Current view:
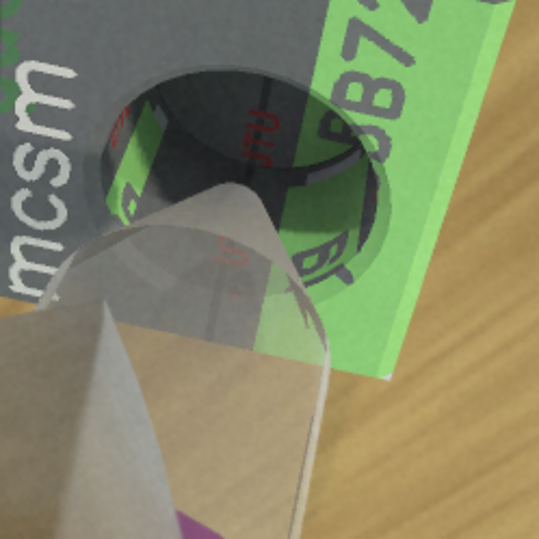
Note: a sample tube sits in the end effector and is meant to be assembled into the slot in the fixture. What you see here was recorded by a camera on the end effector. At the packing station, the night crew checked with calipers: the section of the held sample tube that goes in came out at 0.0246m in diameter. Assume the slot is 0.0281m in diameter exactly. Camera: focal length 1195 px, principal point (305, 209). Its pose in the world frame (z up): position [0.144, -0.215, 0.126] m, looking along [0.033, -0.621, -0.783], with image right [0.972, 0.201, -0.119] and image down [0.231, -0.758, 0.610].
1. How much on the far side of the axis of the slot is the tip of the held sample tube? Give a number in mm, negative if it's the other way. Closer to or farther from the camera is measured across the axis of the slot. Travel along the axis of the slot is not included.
-0.1
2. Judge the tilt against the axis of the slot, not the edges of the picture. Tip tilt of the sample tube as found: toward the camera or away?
As found, the tip is tilted 5° away from the camera.
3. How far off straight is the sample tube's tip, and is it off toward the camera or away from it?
5°, away from the camera
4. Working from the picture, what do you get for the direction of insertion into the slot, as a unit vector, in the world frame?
[0.00, 0.00, -1.00]
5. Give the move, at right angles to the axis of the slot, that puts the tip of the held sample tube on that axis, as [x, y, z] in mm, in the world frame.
[-0.1, -0.1, 0.0]
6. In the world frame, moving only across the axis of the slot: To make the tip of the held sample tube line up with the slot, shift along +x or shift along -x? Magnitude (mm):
-x, 0.1 mm
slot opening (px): (235, 199)
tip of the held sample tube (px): (233, 210)
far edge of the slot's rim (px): (208, 298)
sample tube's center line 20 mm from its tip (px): (188, 335)
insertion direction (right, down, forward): [0.12, -0.61, 0.78]
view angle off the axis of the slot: 39°
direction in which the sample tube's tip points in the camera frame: [0.14, -0.52, 0.84]
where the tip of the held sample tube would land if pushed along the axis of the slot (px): (236, 199)
